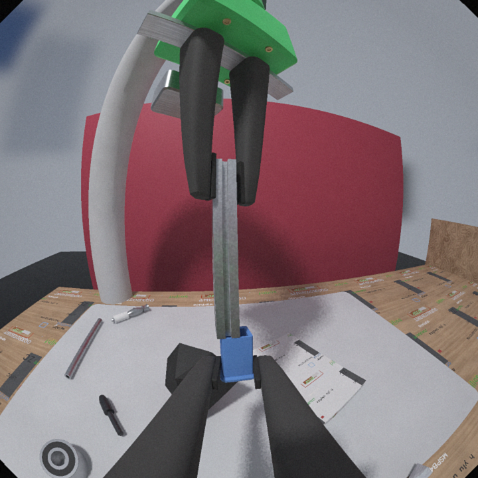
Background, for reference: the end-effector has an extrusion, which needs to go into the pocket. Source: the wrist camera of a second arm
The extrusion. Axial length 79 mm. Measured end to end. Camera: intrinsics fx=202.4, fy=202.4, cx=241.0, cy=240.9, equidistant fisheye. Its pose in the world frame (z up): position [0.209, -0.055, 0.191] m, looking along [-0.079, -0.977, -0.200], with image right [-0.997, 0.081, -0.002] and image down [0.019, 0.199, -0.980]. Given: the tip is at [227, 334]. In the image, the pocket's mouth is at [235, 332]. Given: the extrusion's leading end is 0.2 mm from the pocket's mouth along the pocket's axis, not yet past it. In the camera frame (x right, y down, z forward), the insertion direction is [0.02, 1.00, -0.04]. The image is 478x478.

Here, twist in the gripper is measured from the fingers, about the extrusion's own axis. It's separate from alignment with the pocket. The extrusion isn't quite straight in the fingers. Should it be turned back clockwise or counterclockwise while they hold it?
It should be turned back counterclockwise, 30 degrees.
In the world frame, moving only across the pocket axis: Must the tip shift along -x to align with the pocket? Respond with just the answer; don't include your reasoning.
Yes
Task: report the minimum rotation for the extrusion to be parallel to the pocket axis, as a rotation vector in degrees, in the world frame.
[0, 0, 0]
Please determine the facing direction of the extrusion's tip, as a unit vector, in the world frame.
[0.00, 0.24, -0.97]
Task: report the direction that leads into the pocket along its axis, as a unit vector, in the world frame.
[0.00, 0.24, -0.97]
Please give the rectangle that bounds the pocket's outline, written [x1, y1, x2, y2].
[222, 327, 248, 337]
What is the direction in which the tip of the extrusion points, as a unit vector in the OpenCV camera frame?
[0.02, 1.00, -0.04]
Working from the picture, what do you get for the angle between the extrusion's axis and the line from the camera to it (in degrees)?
66°
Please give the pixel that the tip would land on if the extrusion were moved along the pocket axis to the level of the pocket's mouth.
[227, 334]
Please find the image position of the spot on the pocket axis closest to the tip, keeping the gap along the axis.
[235, 331]
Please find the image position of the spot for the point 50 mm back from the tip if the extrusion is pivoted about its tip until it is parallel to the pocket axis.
[223, 223]
